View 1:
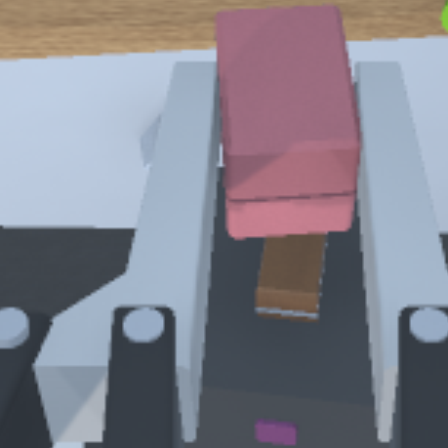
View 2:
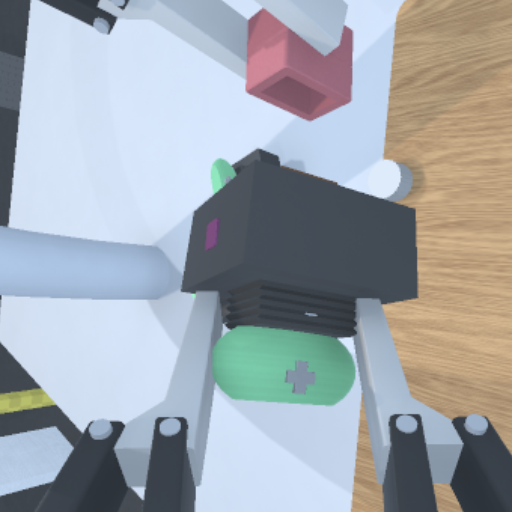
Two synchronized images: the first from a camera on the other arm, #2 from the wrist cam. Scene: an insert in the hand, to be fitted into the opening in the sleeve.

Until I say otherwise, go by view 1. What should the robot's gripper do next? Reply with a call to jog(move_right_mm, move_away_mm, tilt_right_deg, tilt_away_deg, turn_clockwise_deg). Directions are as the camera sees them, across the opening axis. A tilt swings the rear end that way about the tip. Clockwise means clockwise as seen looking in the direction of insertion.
jog(-2.6, 0.1, -1, 4, 13)
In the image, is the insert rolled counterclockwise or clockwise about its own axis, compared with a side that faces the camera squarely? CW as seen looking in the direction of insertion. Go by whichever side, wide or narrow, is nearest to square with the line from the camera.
counterclockwise
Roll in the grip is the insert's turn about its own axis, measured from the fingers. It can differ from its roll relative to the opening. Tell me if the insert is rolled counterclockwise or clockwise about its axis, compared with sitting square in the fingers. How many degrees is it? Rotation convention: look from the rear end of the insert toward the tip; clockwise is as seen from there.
clockwise, 28.9 deg
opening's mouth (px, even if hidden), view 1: [282, 163]
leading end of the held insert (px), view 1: [293, 247]
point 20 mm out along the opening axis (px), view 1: [280, 225]
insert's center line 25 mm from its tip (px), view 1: [292, 315]
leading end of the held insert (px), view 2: [301, 180]
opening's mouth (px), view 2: [299, 96]
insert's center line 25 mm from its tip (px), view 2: [295, 259]
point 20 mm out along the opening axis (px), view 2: [297, 159]
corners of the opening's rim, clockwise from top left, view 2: [260, 92], [287, 75], [337, 101], [309, 115]
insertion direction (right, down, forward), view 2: [0.03, -1.00, 0.06]
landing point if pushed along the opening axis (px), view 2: [303, 93]
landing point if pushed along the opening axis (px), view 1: [298, 164]
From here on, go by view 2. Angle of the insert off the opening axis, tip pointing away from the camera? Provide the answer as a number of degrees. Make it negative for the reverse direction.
3.5
